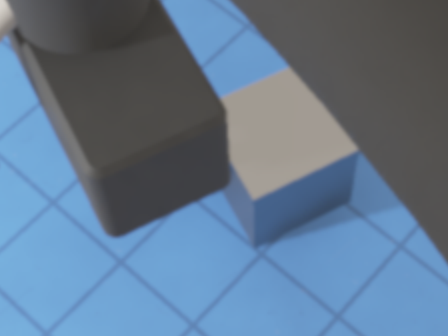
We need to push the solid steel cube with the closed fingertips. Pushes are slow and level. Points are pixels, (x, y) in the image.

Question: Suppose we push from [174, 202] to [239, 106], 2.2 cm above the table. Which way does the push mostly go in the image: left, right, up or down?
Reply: up

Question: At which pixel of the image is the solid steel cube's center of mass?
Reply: [277, 156]

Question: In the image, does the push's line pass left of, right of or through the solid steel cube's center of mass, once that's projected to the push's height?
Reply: Left of it

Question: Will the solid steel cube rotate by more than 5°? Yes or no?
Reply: Yes
